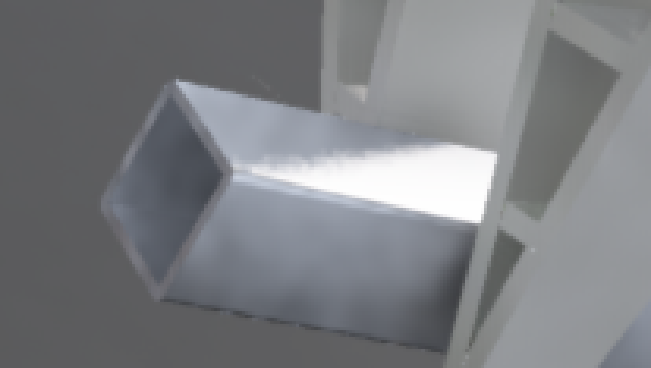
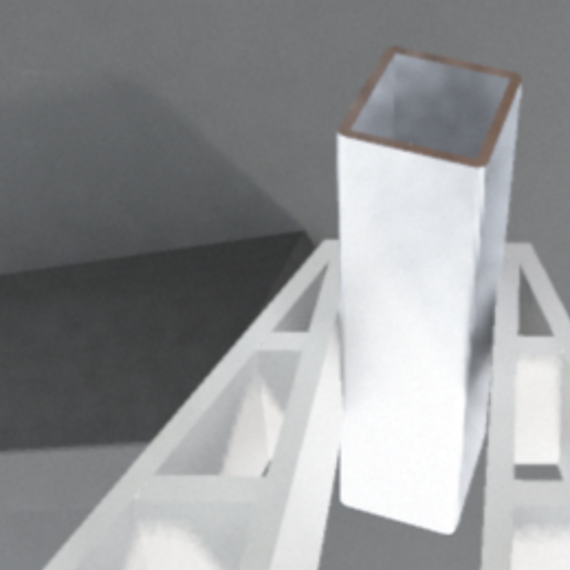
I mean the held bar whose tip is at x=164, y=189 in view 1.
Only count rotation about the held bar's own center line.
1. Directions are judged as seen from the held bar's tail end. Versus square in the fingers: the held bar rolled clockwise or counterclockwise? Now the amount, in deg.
13° counterclockwise
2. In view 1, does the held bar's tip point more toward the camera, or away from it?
Toward
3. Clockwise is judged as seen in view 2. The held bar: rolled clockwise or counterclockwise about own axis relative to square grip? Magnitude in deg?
13° clockwise
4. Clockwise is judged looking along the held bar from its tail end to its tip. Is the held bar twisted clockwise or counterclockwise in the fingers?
Counterclockwise
